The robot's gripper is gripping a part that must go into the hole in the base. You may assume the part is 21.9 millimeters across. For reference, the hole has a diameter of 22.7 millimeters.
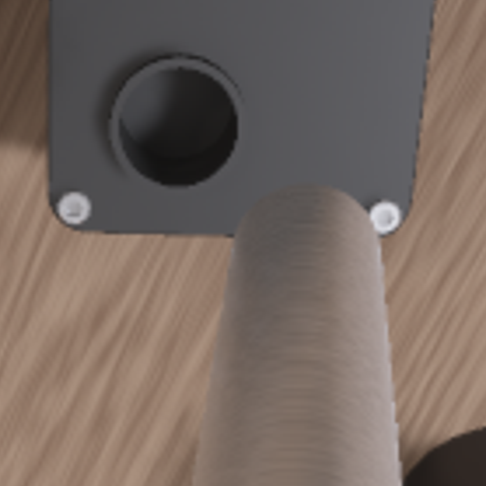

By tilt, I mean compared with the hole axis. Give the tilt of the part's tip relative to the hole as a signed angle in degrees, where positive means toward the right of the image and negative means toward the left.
+6°

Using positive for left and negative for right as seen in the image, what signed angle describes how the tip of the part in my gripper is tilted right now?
-6°

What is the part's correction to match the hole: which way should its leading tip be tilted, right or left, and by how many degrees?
Left, 6 degrees

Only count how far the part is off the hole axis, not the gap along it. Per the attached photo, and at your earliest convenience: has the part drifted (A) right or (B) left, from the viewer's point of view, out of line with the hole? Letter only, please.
A

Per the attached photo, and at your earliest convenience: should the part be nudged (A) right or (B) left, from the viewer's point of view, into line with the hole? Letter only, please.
B
